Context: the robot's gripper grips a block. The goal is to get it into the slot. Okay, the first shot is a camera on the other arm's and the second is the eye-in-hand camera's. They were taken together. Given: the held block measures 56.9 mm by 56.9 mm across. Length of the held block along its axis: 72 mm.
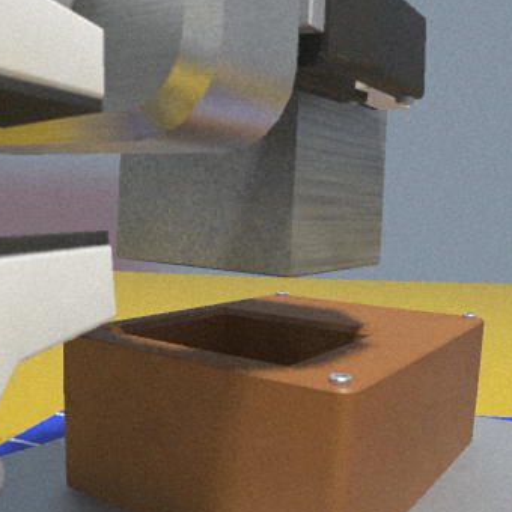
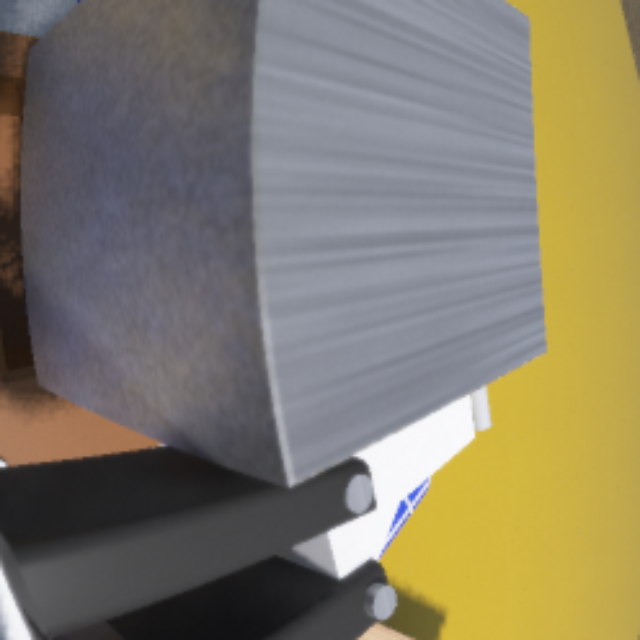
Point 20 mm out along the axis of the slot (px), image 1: [252, 264]
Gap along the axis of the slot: 20.8 mm
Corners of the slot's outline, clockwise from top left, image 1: [110, 328], [225, 308], [377, 330], [285, 363]
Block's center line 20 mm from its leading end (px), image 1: [256, 193]
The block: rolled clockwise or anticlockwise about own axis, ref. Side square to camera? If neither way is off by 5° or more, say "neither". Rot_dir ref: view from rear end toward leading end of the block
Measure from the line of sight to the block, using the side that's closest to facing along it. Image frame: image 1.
Clockwise
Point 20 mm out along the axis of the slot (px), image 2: [148, 210]
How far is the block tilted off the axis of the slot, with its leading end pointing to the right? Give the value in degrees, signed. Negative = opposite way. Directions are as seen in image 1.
0
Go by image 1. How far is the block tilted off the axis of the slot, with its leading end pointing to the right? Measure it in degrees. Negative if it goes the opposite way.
0
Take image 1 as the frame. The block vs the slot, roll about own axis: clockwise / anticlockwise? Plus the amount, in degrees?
0°
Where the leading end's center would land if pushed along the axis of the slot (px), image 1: [250, 331]
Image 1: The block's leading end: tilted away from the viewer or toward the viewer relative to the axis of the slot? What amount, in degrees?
0°
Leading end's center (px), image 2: [148, 213]
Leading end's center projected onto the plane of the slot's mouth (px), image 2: [108, 220]
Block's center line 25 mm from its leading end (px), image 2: [214, 202]
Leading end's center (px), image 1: [253, 261]
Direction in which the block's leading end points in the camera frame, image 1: [-0.05, 1.00, 0.04]
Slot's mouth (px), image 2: [110, 217]
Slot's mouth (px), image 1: [249, 330]
